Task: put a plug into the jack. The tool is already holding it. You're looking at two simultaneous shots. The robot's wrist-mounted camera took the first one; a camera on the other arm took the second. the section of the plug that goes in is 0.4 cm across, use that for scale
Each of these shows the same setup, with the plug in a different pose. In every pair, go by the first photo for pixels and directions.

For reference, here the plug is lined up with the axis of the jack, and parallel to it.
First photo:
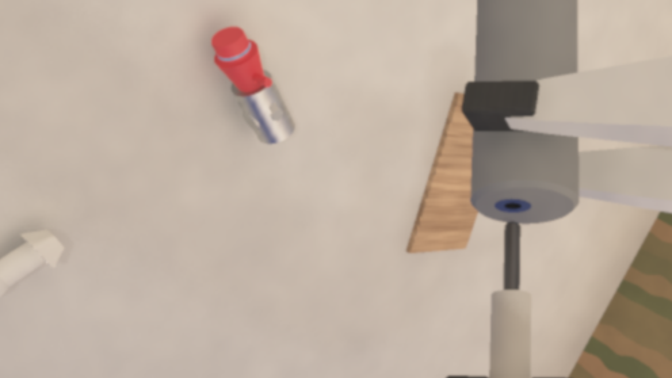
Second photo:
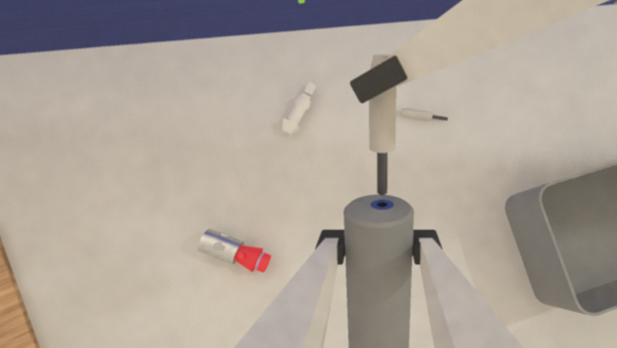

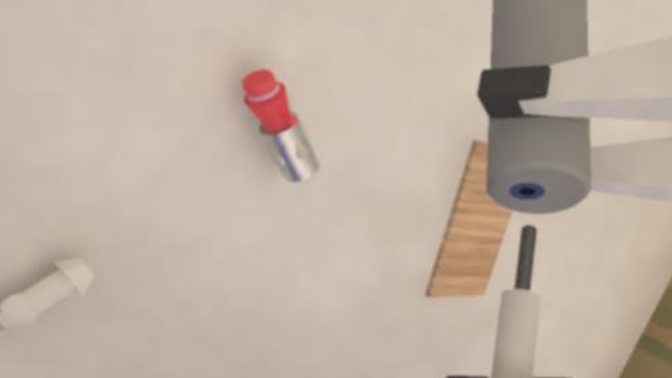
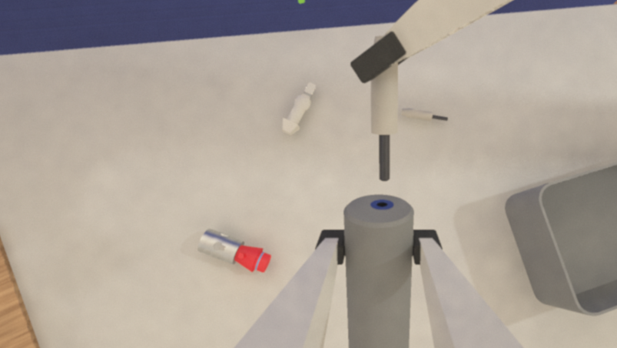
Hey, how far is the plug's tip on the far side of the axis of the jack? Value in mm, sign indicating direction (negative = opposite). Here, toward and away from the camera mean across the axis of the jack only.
-1.0
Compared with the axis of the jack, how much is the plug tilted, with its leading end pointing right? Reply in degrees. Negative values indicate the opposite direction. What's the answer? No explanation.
6
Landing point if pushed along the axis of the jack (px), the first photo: (529, 189)

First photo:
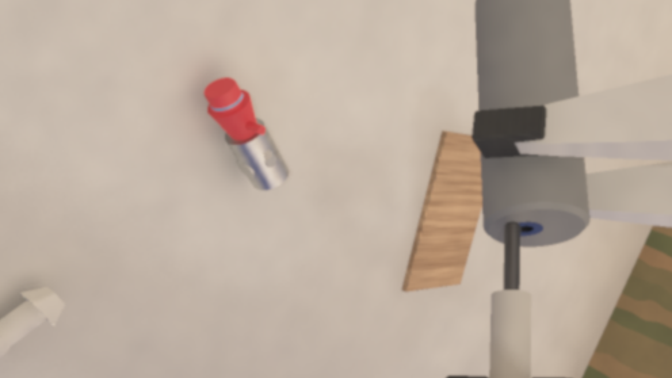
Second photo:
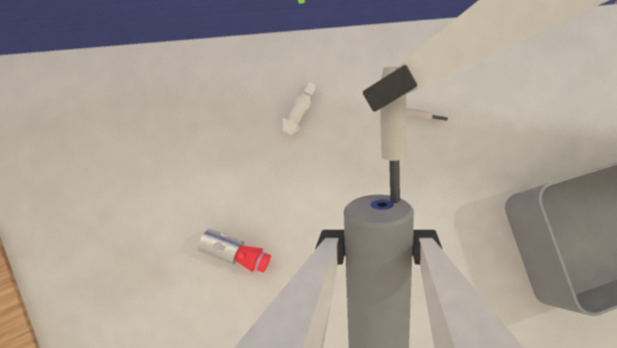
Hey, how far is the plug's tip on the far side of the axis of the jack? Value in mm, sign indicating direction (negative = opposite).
-4.6
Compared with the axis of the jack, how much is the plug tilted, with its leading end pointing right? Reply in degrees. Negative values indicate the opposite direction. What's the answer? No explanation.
4
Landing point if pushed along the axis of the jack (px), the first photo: (512, 222)
